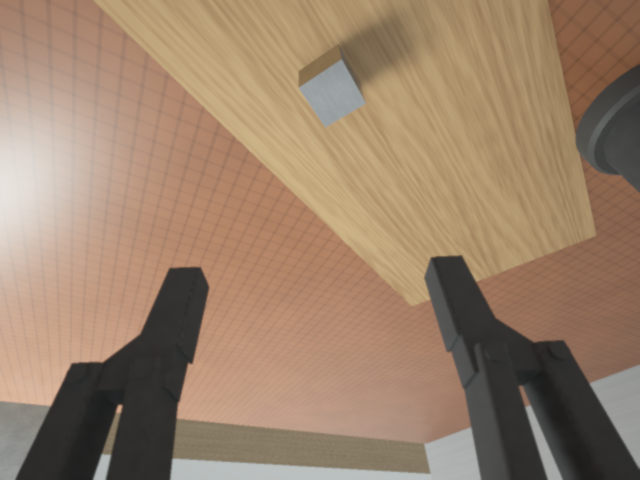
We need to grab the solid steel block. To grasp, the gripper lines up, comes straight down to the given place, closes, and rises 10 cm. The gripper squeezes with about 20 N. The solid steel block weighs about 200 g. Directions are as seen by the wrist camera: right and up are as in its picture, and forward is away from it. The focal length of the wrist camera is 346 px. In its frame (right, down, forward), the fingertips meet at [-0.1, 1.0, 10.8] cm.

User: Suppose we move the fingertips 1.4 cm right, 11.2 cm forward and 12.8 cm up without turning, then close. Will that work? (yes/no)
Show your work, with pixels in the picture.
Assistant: Open fingertips: [286, 56] and [394, 53]
Their height above the table: 0.6 cm
Way in: clear.
The fingers overlap it by 2.0 cm from their tips.
They meet a corner or a slope.
That's too steep for friction to hold.
Answer: no
